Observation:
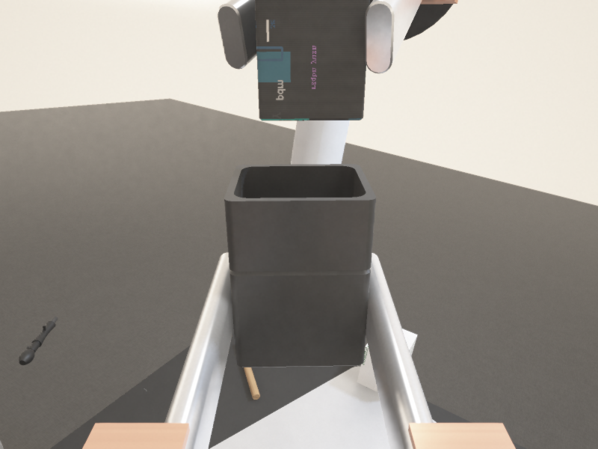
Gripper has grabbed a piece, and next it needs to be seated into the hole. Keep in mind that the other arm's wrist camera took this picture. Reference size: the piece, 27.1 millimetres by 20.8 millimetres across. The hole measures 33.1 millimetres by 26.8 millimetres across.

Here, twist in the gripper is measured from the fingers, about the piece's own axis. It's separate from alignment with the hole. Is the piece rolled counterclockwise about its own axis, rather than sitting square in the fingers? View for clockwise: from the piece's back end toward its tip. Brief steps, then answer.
Across its tip, its midline runs from (263, 114) to (355, 113)
Square in the fingers, that would run from (267, 111) to (355, 116)
So it's rolled about 21° counterclockwise
Answer: Yes

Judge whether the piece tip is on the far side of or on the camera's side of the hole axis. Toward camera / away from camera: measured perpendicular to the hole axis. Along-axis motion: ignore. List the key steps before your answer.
Tip at (309, 113), hole at (299, 180)
Gap along the axis ≈ 15.7 mm
Pushed straight in, it lands at (309, 168)
Its miss has a component of 12.2 px away from the camera
Scale that way ≈ 1.07 px/mm
Offset = 12.2 / 1.07 = 11.4 mm
Answer: Far side

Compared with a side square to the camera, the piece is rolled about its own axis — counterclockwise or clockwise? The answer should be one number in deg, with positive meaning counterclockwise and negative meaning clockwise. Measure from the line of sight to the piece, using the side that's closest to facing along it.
3

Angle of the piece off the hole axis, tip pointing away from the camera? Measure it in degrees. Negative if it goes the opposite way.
0

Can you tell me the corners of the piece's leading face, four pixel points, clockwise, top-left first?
(265, 108), (351, 107), (361, 120), (261, 120)

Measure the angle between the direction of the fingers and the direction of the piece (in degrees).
74

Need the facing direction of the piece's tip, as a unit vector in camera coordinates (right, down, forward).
[0.00, 0.91, 0.41]

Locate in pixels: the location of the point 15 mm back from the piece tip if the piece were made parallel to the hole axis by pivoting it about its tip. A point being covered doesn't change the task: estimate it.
(310, 56)

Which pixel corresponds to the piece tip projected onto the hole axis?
(299, 121)
